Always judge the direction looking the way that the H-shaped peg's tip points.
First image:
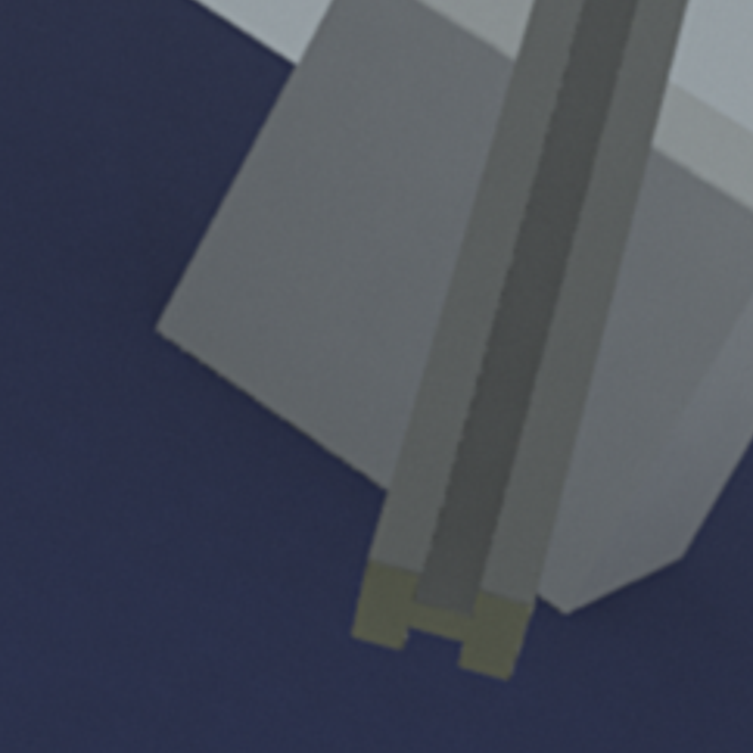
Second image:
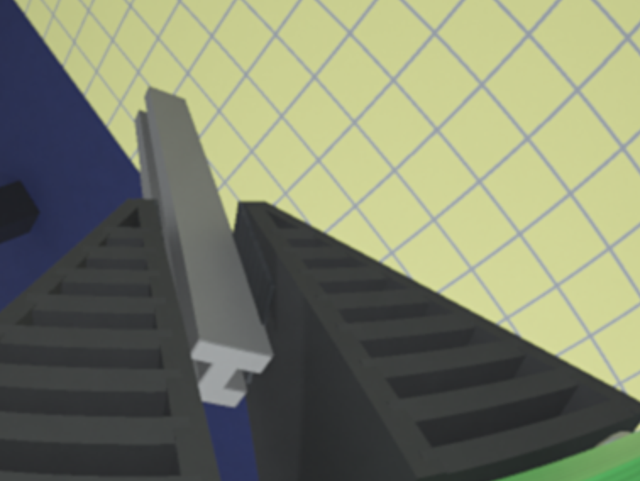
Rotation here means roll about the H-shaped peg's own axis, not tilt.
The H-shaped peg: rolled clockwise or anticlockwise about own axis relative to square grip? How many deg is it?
clockwise, 18 degrees
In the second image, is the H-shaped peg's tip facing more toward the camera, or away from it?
away
